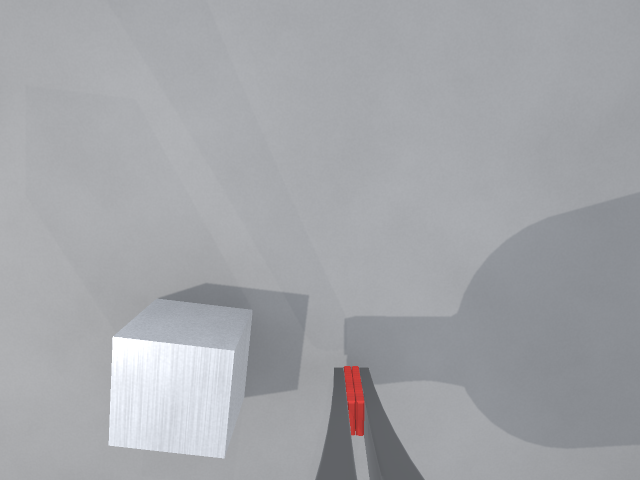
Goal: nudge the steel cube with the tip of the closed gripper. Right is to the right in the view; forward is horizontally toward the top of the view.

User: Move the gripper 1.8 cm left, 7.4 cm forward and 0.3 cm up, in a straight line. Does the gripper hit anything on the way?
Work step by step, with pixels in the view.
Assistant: Path of the gripper's tip: (350, 380) to (294, 160)
Height above the table: 0.7 cm to 1.0 cm
Nothing is in the way.
Answer: No

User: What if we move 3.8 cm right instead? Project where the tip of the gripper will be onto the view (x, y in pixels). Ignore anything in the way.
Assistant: (462, 381)
